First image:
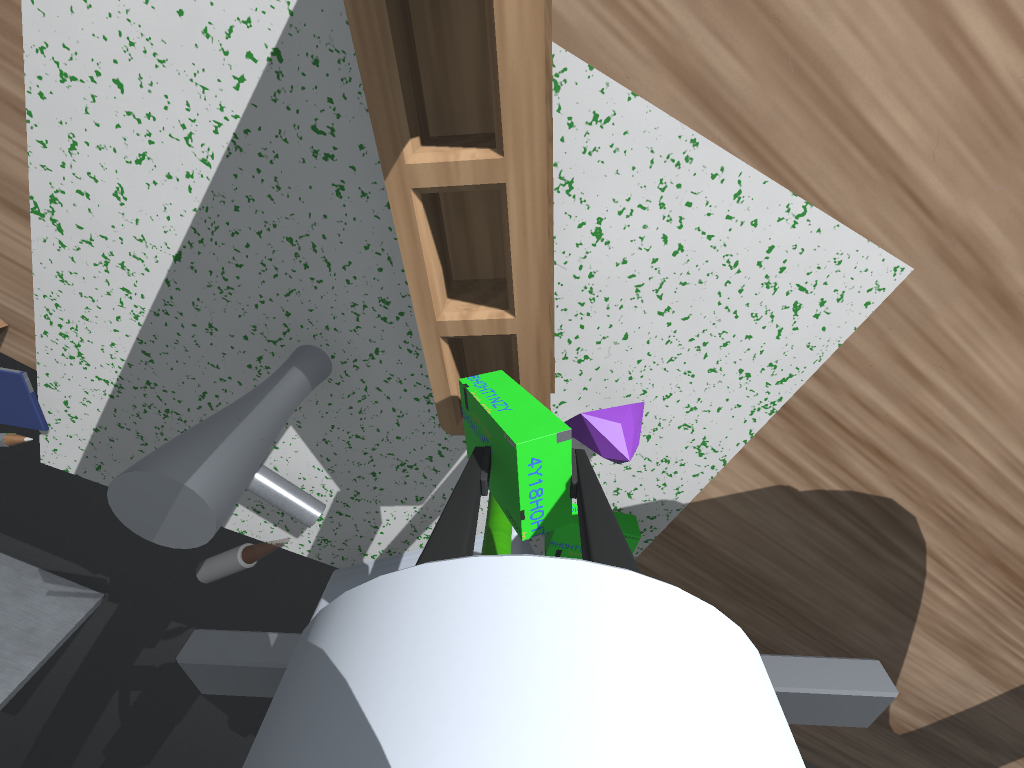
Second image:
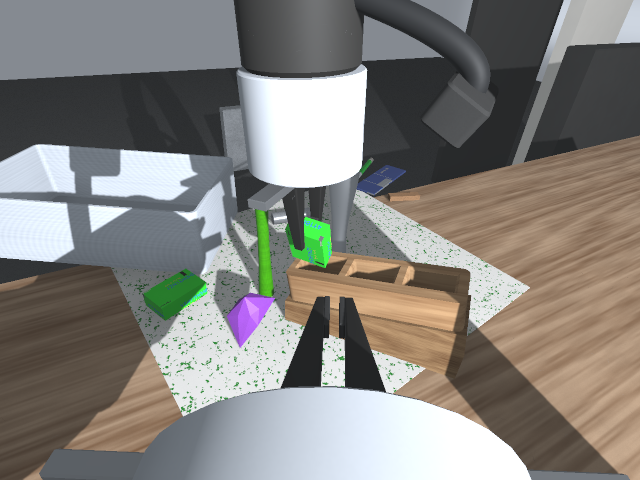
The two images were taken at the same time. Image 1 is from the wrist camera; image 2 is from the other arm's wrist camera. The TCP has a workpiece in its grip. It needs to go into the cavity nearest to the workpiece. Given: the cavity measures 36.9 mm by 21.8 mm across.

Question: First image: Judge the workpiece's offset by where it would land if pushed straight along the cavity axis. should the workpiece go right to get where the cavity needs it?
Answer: no

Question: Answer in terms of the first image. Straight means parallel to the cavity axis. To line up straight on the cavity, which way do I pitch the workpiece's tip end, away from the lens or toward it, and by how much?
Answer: Toward the lens, 20°

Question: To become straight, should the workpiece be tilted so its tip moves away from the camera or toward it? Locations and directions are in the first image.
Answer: It should be tilted so its tip moves toward the camera.

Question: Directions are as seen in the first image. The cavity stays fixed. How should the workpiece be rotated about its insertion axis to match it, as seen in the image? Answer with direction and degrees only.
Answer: counterclockwise 3 degrees

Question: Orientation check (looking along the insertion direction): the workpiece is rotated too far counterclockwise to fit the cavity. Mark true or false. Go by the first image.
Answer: False

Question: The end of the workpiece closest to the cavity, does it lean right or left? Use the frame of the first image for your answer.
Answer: It leans left.

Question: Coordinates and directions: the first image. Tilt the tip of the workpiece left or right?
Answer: Right

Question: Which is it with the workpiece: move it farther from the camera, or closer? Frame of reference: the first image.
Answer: Move it closer to the camera, 7.9 mm.

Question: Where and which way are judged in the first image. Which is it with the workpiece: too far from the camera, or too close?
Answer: Too far from the camera, 7.9 mm.

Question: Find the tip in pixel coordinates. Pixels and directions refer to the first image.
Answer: (484, 414)

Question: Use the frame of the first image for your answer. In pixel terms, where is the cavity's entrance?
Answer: (484, 383)

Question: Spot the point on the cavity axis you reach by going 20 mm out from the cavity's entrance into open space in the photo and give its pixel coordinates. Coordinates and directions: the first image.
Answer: (478, 421)

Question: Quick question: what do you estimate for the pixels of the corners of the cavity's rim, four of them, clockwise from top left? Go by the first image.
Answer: (446, 341), (510, 339), (517, 420), (461, 422)

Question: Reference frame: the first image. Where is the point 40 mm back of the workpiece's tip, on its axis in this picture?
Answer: (533, 471)

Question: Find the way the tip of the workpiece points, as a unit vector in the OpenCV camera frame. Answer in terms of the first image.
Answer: [-0.40, -0.35, 0.85]

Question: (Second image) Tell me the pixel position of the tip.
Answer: (312, 254)

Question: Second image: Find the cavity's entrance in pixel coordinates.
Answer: (321, 262)

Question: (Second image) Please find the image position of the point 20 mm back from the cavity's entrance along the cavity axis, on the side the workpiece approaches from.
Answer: (319, 243)

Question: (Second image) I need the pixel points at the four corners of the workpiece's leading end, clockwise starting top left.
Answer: (300, 241), (332, 253), (325, 268), (292, 256)

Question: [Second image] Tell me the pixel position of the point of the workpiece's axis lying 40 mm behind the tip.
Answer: (308, 232)

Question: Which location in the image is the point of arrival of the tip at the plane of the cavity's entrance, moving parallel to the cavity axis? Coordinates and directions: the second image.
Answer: (313, 261)

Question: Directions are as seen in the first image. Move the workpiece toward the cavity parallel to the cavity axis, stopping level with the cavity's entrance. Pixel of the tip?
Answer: (485, 400)
